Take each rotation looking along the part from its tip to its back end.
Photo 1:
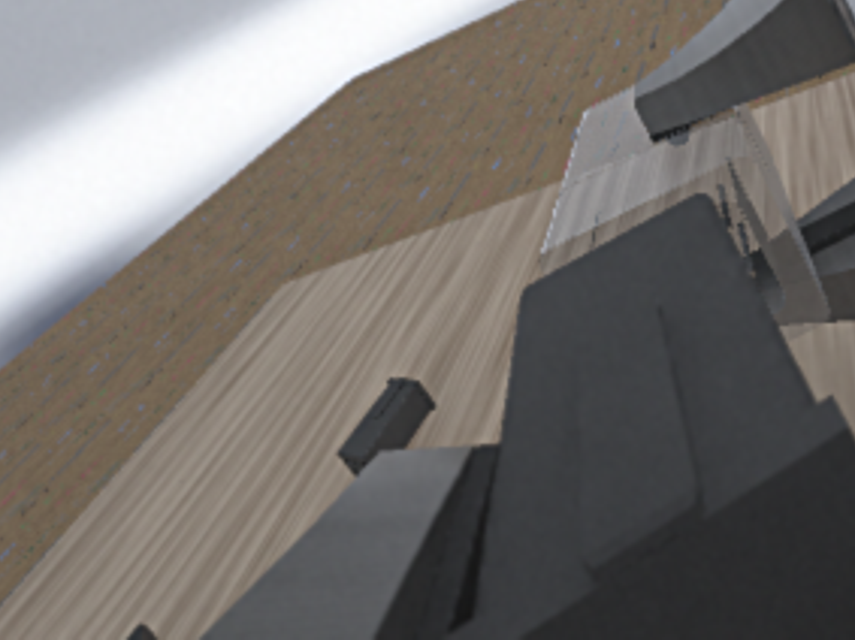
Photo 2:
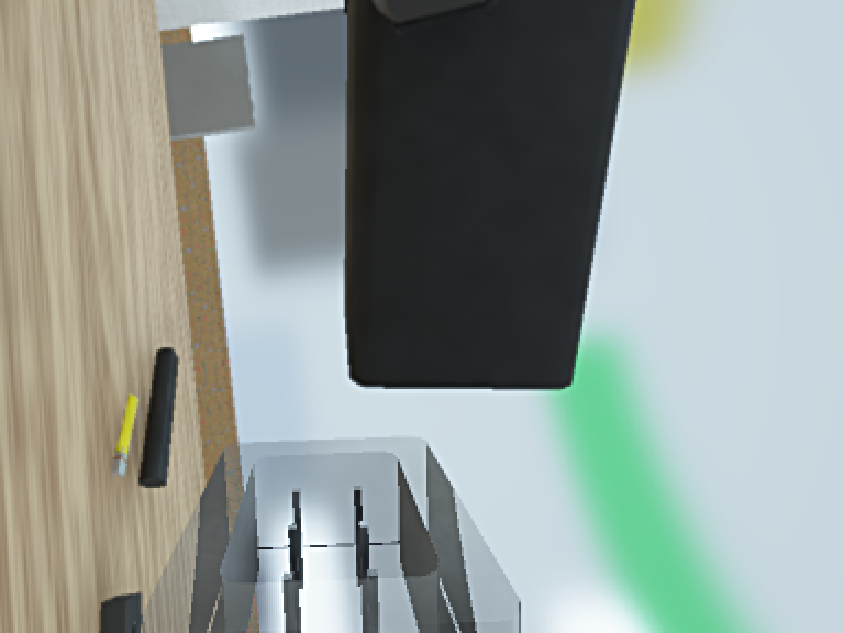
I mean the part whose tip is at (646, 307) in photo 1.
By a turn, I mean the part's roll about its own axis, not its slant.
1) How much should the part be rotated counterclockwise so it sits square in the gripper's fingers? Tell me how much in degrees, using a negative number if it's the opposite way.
22
